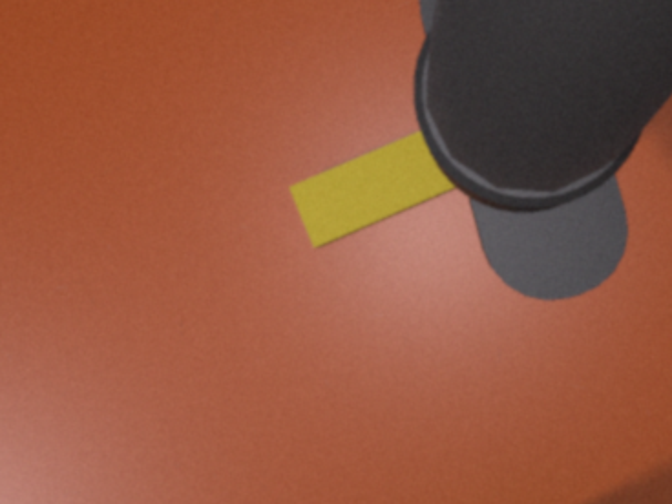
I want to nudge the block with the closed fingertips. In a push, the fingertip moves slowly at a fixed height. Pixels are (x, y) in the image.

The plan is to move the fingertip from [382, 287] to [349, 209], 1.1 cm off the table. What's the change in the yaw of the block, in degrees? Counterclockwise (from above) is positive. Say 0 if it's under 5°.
-21
